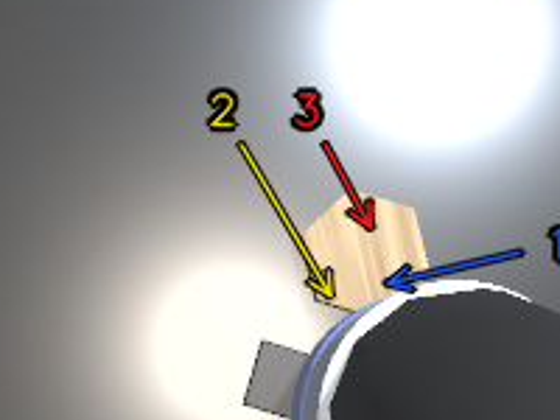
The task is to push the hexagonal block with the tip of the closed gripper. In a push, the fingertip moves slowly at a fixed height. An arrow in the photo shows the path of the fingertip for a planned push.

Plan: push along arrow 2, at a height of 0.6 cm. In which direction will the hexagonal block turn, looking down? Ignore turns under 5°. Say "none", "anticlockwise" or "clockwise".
anticlockwise

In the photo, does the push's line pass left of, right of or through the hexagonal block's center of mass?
Left of it

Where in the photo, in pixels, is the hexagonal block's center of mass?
[363, 255]
